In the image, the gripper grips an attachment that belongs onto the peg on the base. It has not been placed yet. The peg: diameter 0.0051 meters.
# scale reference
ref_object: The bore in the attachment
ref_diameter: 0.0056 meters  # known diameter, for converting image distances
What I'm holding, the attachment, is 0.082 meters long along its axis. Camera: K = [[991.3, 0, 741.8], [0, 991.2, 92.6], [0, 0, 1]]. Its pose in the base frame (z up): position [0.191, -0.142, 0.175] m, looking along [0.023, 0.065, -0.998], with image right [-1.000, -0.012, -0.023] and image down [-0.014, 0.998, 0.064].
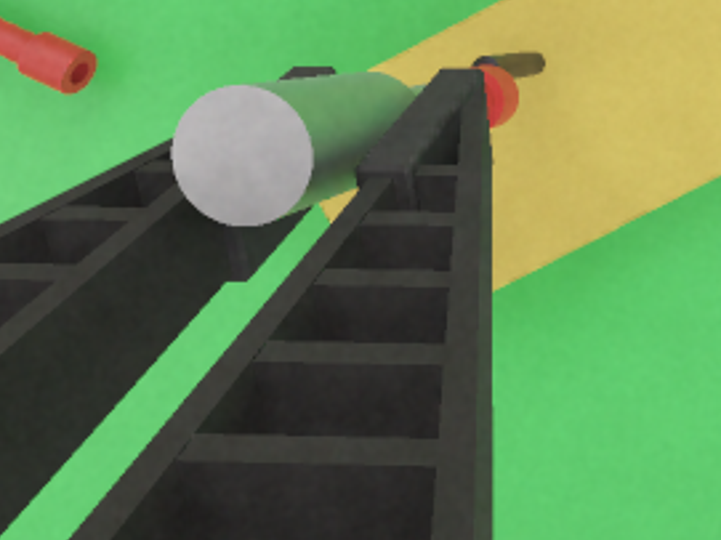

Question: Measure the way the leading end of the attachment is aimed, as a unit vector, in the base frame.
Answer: [0.00, 0.00, -1.00]
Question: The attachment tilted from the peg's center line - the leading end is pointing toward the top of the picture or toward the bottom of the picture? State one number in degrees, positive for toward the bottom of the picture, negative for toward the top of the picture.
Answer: 0.0
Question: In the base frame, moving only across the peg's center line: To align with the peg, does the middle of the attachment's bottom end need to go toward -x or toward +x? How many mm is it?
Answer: 0.9 mm +x
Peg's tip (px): (483, 70)
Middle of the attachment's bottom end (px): (488, 96)
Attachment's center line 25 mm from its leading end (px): (442, 107)
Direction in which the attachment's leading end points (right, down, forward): [0.02, -0.06, 1.00]
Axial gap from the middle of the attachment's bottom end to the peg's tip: 0.1 mm
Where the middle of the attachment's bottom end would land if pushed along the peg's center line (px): (488, 96)
